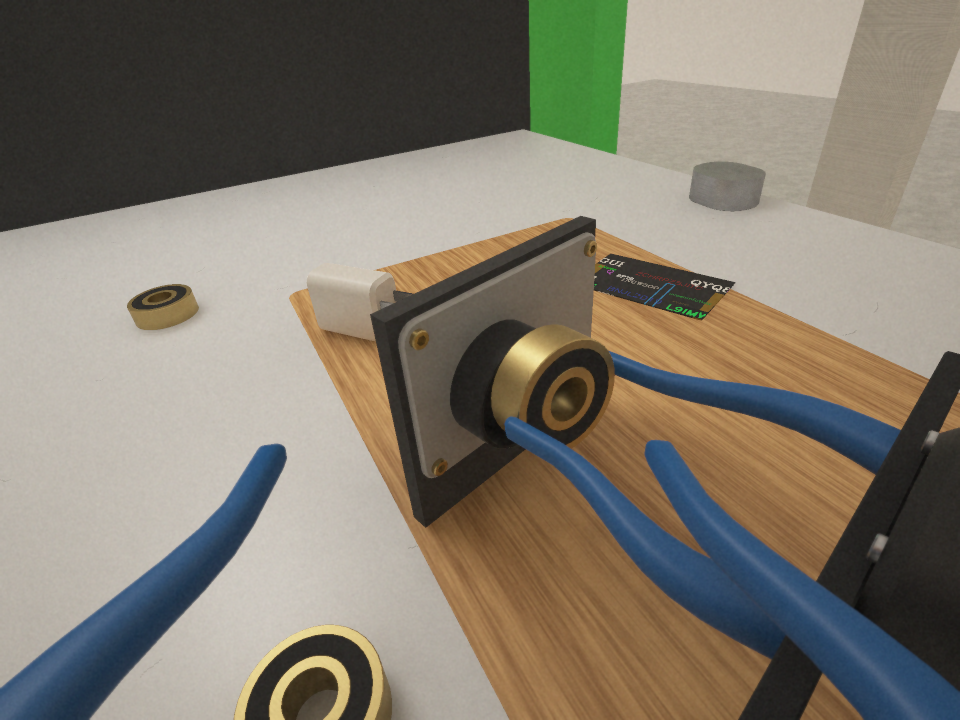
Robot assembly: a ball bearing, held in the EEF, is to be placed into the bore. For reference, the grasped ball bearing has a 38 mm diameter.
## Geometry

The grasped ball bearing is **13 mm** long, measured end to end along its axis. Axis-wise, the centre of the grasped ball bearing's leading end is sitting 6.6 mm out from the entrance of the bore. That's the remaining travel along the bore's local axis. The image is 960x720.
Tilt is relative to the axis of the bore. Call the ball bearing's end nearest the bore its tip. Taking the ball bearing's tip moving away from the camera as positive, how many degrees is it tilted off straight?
10°
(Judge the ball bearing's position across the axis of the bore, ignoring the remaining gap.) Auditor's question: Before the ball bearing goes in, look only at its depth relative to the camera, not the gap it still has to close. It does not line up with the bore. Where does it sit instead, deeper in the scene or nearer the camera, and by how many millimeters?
Nearer the camera, 6 mm
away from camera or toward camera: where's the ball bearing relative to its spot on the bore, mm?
toward camera, 6 mm
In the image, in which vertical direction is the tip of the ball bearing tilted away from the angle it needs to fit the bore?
Up
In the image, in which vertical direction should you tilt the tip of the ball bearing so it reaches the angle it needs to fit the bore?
Down
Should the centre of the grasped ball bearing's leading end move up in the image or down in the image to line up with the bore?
down
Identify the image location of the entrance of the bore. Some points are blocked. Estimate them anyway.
(525, 393)
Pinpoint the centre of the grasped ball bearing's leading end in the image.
(540, 382)
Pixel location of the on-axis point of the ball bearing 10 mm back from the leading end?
(562, 395)
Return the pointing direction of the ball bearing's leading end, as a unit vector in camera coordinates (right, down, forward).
[-0.55, -0.36, 0.75]
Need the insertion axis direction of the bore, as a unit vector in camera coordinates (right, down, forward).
[-0.69, -0.37, 0.62]
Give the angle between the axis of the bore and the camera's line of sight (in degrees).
58 deg
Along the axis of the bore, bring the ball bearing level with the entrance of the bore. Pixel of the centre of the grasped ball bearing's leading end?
(525, 373)
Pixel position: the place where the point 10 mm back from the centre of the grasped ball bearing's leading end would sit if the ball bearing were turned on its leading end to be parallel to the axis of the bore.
(566, 395)
